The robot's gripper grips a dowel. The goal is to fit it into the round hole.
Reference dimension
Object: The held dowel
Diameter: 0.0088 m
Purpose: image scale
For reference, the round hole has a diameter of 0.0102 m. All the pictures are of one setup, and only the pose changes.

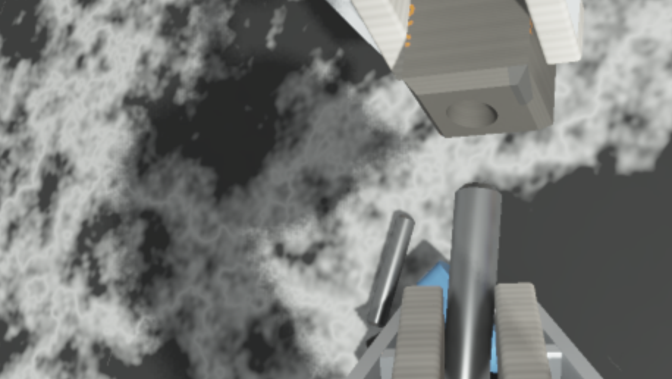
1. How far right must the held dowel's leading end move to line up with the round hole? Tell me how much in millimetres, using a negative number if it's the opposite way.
-2.4

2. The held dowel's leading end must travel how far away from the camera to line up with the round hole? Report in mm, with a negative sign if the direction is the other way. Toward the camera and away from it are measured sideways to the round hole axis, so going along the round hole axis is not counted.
3.1

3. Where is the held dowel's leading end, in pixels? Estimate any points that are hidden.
(478, 187)

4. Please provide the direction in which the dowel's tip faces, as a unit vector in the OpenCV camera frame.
[0.07, -0.99, 0.16]

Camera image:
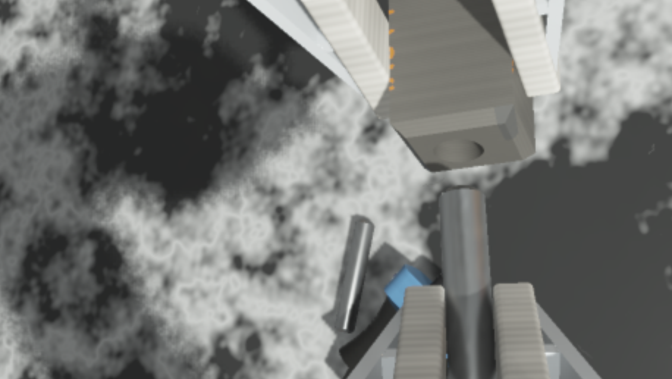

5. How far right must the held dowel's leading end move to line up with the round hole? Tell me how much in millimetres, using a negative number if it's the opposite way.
-0.3

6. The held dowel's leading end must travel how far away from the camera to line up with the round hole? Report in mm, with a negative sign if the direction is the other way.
6.9

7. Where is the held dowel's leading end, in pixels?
(461, 191)

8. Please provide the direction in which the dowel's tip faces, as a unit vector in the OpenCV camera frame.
[-0.07, -0.96, 0.26]

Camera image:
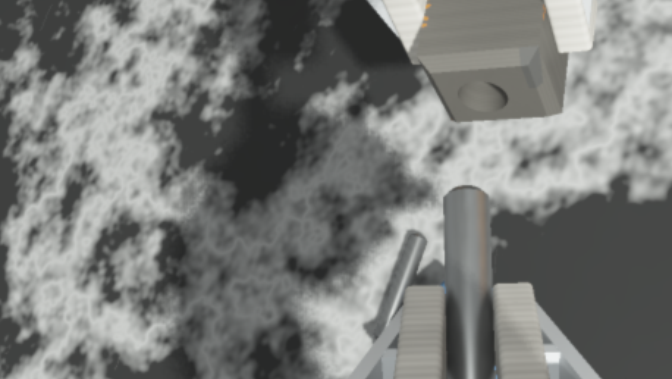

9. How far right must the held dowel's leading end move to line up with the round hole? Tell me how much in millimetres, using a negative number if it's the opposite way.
0.5

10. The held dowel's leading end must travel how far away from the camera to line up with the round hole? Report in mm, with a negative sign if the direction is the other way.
1.4

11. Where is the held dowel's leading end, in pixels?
(466, 191)

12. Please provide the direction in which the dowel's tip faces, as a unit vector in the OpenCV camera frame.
[-0.03, -0.96, 0.27]

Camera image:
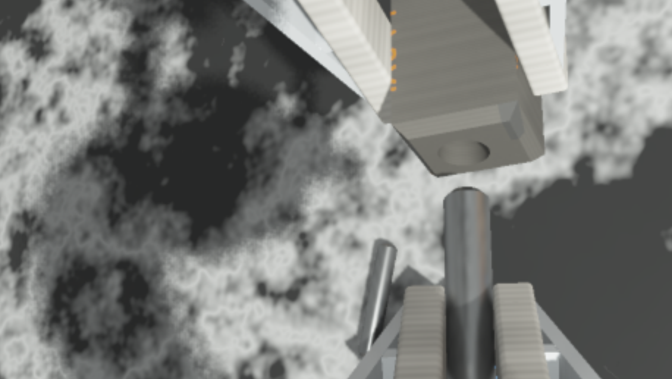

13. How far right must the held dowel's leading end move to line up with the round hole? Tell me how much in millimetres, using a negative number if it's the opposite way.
-0.2

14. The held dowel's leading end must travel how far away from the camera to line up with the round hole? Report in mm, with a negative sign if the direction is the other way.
0.1

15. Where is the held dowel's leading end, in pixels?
(466, 193)

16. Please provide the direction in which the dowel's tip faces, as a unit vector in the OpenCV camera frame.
[-0.03, -0.95, 0.31]

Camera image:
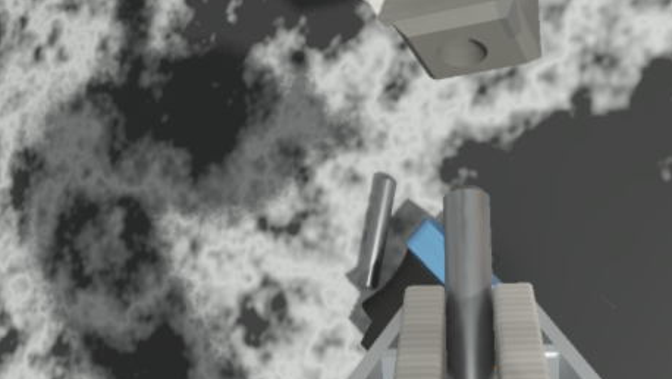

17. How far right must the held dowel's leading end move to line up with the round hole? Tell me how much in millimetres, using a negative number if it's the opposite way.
0.0

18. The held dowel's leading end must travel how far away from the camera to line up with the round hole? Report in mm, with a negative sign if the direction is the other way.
0.0

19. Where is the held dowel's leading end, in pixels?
(466, 191)

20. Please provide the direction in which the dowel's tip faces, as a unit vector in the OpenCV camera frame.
[-0.03, -0.96, 0.27]

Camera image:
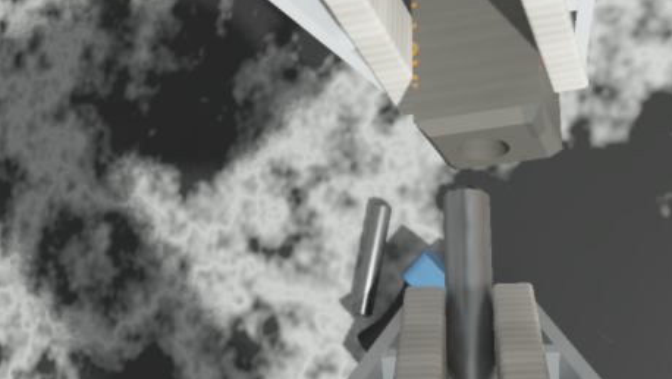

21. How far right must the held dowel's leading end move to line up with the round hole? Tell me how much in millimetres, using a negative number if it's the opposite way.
3.7

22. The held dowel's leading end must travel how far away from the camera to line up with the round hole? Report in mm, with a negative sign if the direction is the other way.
2.9

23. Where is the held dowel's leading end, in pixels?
(466, 191)

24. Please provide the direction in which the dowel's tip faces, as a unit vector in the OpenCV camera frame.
[-0.03, -0.96, 0.27]

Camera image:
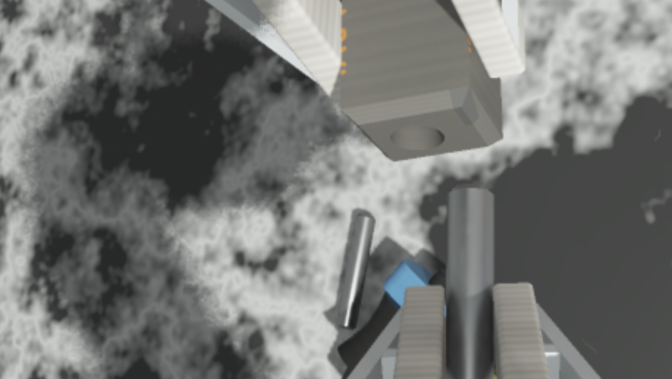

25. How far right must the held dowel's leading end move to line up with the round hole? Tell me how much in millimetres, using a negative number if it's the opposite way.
-9.7

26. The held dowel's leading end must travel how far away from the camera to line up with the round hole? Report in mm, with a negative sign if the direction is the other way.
-2.1

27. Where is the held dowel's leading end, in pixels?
(470, 188)

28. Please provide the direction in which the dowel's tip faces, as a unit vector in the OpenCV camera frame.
[0.00, -0.98, 0.21]

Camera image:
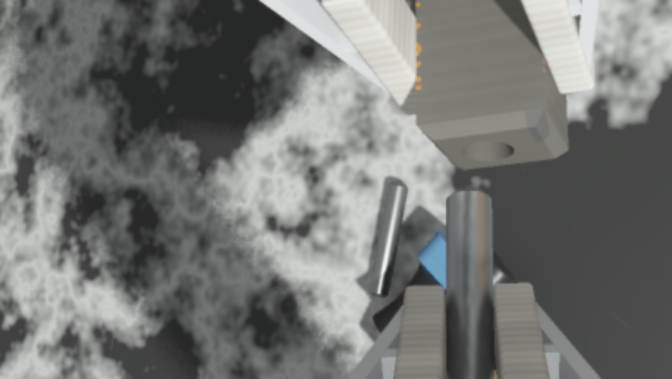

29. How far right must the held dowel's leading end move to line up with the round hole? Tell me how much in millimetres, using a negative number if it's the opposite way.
3.8

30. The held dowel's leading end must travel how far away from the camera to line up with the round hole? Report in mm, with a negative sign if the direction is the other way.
0.1

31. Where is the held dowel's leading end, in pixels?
(468, 194)

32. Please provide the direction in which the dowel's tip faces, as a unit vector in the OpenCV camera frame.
[-0.02, -0.94, 0.34]
